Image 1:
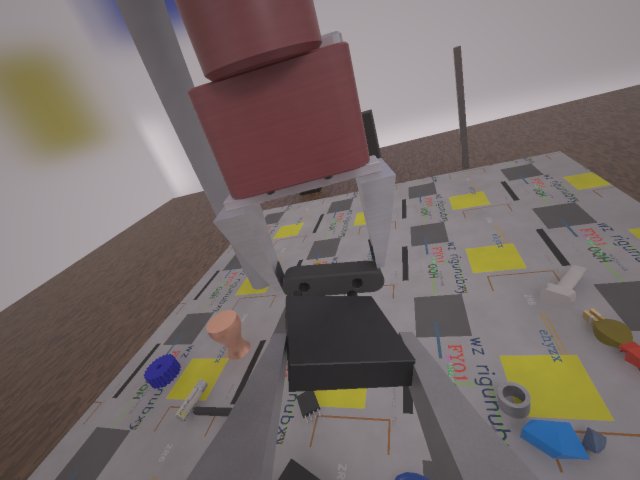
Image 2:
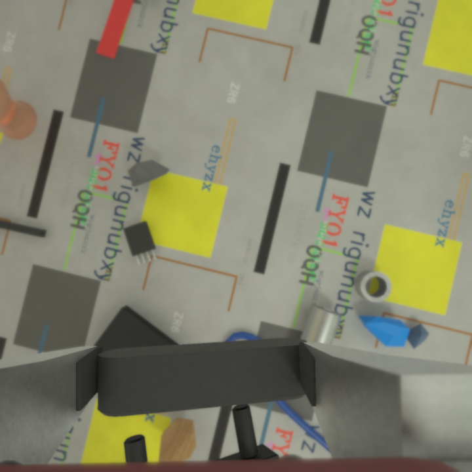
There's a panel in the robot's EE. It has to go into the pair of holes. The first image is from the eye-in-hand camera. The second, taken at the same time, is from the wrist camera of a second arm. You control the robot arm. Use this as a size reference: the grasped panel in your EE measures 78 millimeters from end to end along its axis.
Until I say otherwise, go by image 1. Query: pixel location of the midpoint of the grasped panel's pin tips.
x=324, y=294

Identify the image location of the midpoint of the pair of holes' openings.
x=330, y=285

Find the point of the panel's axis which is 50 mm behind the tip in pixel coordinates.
x=339, y=337

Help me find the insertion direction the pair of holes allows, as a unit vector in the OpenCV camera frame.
[-0.01, -0.37, 0.93]

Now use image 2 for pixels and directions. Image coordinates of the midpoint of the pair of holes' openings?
x=203, y=400

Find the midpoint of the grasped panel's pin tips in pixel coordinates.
x=190, y=420

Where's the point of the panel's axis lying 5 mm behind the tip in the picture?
x=192, y=437

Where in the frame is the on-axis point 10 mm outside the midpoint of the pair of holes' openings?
x=204, y=433

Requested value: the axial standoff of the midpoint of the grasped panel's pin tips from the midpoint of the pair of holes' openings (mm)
6.5 mm

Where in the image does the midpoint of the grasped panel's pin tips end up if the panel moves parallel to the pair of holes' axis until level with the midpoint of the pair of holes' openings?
x=190, y=399

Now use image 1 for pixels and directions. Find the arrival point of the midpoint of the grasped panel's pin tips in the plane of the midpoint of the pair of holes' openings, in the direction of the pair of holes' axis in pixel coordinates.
x=324, y=289

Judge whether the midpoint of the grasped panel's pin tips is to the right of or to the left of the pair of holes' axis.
left

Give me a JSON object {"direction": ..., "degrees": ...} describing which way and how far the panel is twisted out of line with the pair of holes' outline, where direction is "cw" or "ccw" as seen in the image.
{"direction": "cw", "degrees": 9}

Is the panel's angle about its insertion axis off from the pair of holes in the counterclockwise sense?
No.

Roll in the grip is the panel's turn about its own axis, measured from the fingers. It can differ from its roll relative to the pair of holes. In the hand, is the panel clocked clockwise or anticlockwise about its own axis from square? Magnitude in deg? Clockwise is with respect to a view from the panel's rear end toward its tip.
clockwise, 4°

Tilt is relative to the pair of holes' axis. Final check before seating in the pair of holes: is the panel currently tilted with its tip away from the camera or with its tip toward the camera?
It is tilted with its tip 7° away from the camera.

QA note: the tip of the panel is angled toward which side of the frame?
Left

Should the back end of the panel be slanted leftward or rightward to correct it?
It should be slanted leftward.

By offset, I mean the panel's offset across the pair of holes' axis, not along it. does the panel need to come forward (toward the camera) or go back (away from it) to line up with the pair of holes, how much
forward, 2.3 mm

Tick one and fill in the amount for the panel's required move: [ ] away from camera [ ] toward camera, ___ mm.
Toward camera, 2.3 mm
